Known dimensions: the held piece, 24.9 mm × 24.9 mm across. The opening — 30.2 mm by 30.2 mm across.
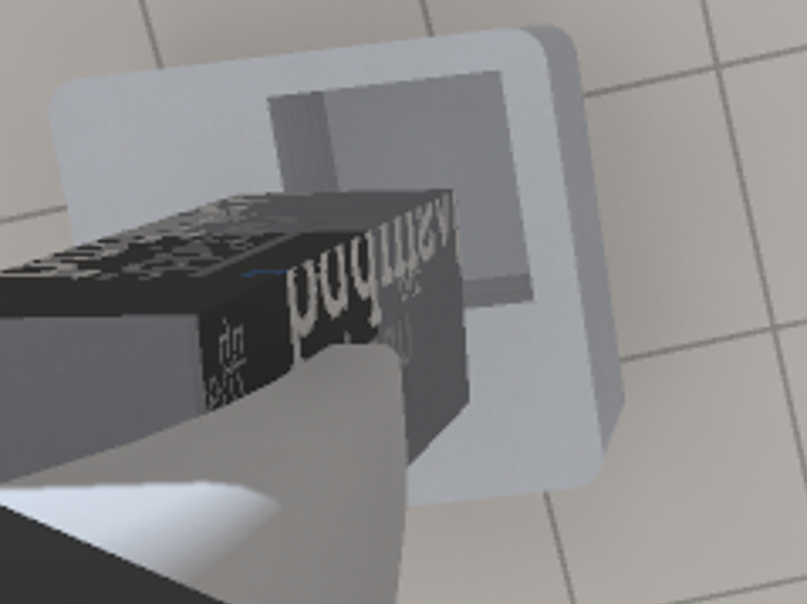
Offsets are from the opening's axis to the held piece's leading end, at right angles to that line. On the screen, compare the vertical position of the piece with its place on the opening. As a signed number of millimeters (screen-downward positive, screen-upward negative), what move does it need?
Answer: -8 mm
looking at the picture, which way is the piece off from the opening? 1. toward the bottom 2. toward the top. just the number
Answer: 1
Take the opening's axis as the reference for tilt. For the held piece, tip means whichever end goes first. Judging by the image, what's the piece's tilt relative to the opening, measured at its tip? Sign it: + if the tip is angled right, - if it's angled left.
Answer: 3°
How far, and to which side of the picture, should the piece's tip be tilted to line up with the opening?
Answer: 3° to the left
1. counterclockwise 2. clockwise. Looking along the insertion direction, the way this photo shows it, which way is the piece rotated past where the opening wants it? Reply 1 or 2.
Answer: 2
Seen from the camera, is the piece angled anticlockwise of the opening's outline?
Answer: No
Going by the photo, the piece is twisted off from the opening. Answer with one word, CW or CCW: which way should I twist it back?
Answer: CCW
